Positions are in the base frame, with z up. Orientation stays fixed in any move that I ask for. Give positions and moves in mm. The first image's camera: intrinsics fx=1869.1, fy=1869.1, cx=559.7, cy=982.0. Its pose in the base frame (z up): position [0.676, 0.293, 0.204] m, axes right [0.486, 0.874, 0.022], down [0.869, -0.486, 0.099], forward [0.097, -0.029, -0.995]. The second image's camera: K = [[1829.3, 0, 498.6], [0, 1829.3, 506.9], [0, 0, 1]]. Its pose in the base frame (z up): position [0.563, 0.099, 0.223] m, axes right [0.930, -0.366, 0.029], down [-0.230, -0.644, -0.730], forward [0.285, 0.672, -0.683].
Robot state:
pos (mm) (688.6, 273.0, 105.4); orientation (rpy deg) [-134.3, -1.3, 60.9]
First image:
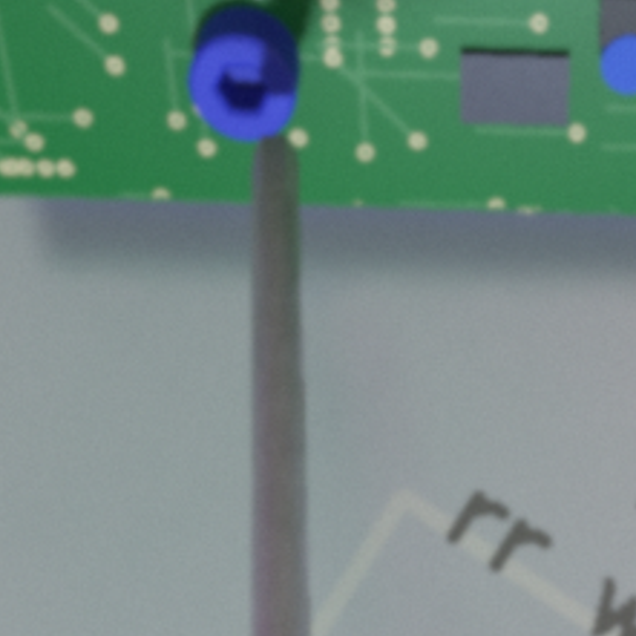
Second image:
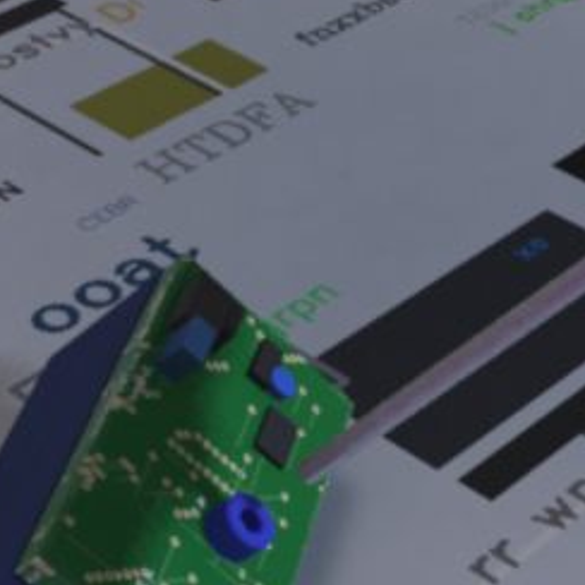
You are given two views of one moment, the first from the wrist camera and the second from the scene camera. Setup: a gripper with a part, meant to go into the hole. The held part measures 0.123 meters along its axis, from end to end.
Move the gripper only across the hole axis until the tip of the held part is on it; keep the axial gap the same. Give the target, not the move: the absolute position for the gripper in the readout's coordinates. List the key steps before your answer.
Now at (688.6, 273.0, 105.4)
Move by (-2.2, -3.4, 0.2)
x: 688.6 - 2.2 = 686.4
y: 273.0 - 3.4 = 269.6
z: 105.4 + 0.2 = 105.6
Answer: (686.4, 269.6, 105.6)
